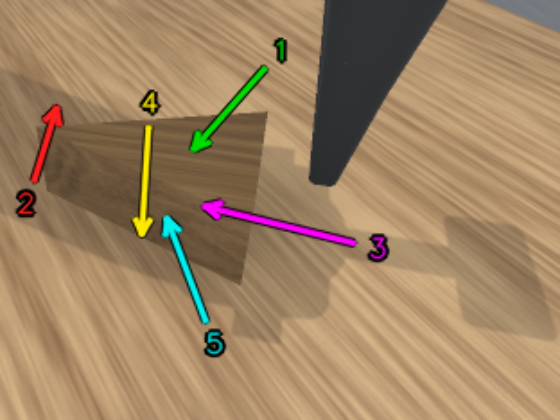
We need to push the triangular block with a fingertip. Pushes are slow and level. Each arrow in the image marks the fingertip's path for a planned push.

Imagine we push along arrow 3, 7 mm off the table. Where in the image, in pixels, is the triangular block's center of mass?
(180, 182)

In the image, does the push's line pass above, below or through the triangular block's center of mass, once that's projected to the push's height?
Through it

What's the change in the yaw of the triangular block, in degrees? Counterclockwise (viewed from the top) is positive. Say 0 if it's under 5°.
0
